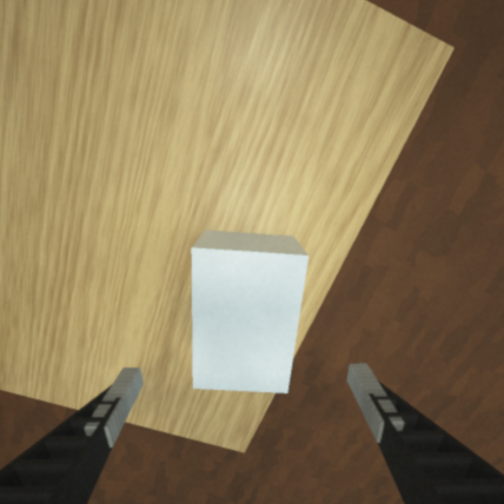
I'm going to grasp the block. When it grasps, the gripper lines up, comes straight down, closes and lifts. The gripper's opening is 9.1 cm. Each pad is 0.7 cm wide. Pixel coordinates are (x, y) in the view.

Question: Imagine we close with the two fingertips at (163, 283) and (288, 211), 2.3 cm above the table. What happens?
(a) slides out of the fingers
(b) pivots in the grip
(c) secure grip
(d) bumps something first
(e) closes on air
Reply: a
